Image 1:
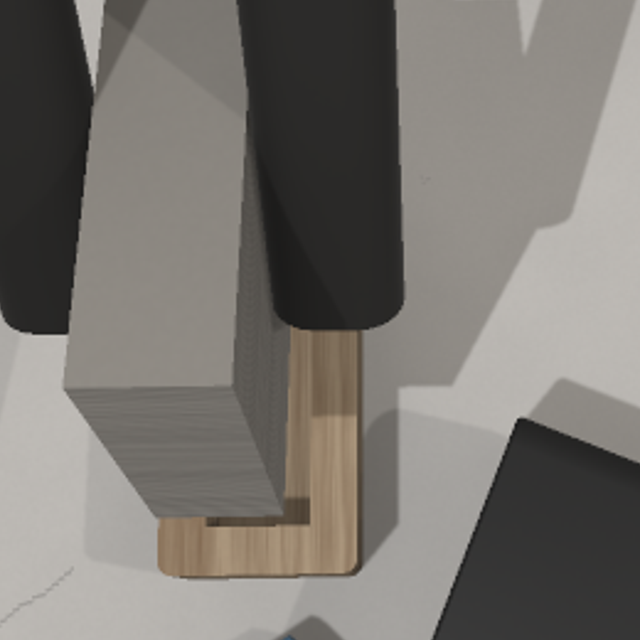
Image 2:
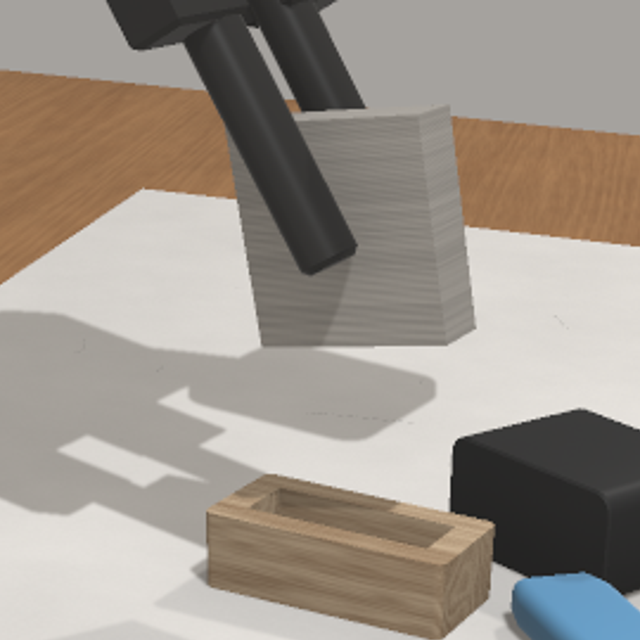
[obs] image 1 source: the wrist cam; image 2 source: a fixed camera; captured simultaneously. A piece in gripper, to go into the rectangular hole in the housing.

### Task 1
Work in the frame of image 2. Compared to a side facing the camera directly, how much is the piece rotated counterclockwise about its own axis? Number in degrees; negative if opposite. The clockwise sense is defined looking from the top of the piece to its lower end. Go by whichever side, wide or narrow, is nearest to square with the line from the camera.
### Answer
-28
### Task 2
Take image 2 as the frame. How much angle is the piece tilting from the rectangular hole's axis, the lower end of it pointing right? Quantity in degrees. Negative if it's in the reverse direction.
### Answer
+10
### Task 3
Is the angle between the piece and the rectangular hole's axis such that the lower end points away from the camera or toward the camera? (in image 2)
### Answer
toward
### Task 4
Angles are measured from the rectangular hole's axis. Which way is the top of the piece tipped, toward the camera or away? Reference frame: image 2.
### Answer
away
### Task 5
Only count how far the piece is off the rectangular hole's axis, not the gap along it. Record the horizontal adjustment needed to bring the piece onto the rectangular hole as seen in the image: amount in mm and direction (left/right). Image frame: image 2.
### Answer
2.2 mm left
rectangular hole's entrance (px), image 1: [260, 382]
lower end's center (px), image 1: [229, 348]
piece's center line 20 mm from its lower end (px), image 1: [200, 272]
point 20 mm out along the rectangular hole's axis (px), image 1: [240, 355]
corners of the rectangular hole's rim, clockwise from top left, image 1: [213, 246], [312, 245], [309, 525], [205, 527]
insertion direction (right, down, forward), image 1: [-0.02, 0.25, 0.97]
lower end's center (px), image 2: [368, 338]
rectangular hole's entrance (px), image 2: [351, 517]
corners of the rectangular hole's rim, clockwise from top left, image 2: [247, 508], [280, 487], [455, 526], [426, 548]
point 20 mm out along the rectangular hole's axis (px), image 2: [354, 417]
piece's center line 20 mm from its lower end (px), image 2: [352, 227]
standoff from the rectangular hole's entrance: 35.4 mm
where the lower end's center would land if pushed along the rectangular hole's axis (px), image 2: [363, 518]
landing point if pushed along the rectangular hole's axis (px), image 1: [267, 397]
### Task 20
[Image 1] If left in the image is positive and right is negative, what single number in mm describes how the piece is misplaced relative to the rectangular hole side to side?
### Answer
-0.9 mm
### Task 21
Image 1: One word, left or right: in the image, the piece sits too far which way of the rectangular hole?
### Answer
right
